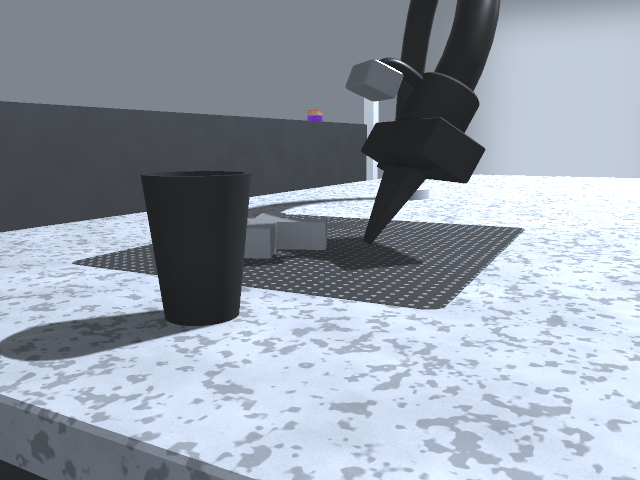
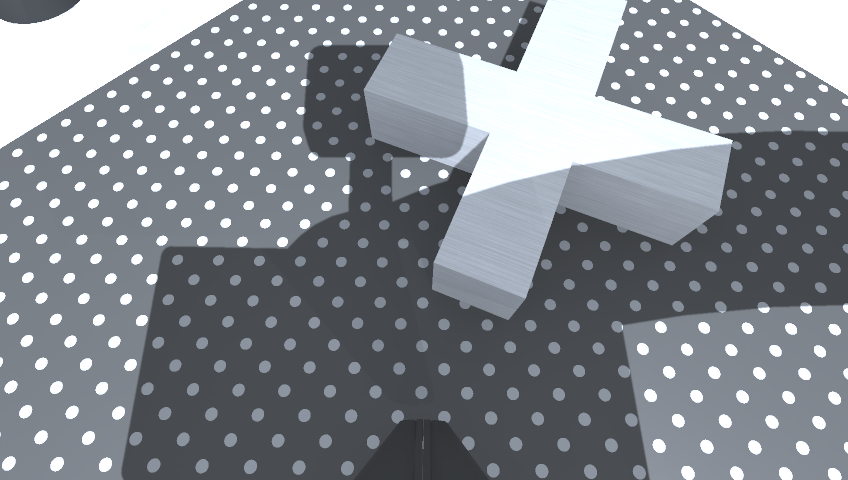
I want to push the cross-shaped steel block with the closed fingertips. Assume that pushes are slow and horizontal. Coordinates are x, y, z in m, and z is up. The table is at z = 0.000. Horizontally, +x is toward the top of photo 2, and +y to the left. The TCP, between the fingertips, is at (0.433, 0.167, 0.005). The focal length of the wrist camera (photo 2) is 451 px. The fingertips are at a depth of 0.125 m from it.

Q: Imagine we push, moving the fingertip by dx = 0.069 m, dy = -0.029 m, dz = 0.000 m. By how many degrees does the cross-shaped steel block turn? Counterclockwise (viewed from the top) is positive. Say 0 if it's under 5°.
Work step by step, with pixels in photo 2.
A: The push goes from (423, 425) to (509, 202).
In photo 2, it goes mostly up.
The center of mass is at (533, 138). Projected to the push's height, it's at (528, 152).
The push's line passes through the center of mass.
Pushing up, through the center of mass, slides it with almost no turn.
Answer: 0
